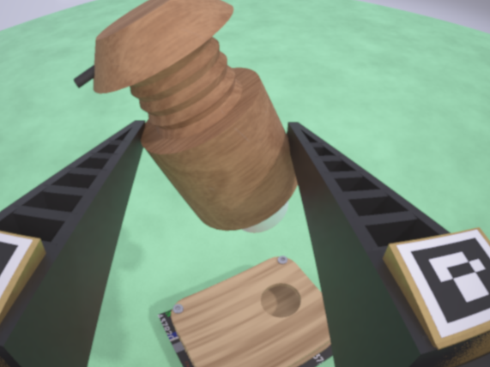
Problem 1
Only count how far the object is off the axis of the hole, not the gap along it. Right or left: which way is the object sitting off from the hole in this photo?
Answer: left
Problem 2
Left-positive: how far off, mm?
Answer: 13.6 mm
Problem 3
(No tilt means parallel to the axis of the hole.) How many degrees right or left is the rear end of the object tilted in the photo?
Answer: 23° left.
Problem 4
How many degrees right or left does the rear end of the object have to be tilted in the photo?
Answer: 23° right.
